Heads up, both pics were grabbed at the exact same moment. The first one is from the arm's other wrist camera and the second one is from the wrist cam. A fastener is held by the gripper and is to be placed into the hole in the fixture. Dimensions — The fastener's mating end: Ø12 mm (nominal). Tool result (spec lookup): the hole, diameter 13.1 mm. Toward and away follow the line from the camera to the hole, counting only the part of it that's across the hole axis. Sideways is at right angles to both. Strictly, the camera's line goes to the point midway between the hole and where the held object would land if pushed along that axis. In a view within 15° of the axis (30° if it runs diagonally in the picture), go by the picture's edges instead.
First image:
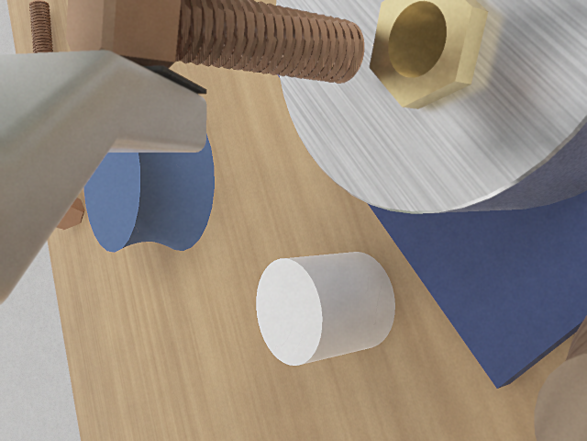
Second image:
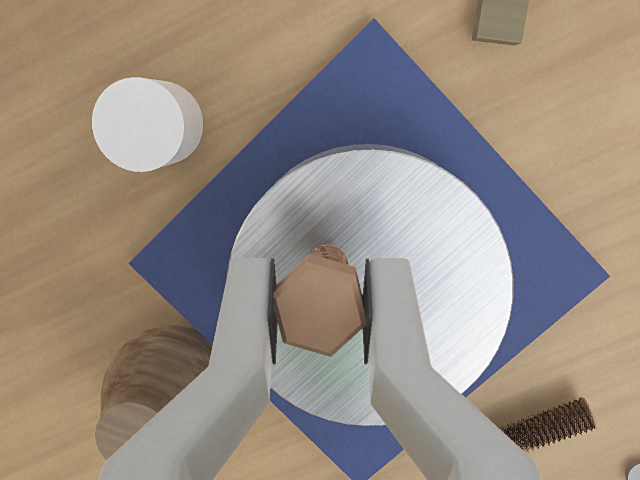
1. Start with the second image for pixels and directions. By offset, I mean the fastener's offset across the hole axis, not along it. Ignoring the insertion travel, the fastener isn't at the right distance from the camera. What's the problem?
It's too close to the camera.

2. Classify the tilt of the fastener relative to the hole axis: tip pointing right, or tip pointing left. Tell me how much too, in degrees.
1 degree right

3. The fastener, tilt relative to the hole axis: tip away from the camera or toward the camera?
Away

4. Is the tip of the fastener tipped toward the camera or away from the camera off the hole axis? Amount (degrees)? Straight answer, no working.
2 degrees away
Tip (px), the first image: [345, 52]
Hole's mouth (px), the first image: [416, 39]
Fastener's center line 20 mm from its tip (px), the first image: [258, 37]
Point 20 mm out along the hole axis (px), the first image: [332, 19]
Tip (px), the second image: [327, 264]
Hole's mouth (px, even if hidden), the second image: [327, 311]
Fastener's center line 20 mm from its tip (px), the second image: [324, 279]
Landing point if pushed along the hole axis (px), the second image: [328, 261]
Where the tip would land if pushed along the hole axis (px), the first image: [355, 54]

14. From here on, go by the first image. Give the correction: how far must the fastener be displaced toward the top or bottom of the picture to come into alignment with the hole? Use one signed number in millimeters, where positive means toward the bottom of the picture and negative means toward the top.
-4.8 mm
